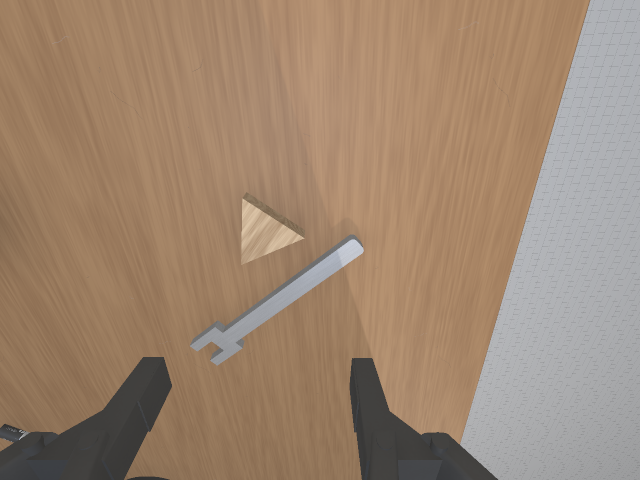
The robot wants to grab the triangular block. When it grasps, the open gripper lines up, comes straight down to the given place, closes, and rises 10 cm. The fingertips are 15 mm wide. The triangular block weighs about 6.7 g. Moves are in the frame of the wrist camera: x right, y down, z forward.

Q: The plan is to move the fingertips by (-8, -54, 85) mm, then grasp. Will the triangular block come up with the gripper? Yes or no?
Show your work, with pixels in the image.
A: Open fingertips: (220, 232) and (325, 233)
Their height above the table: 6 mm
Way in: clear.
The fingers overlap it by 6 mm from their tips.
Width at the pads: 40 mm
Once gripped, the pads press on it head-on.
Weight: about 6.7 g
Center of mass: (264, 231), 5 mm horizontally from the middle of where it's gripped
The pads can hold that.
Answer: Yes
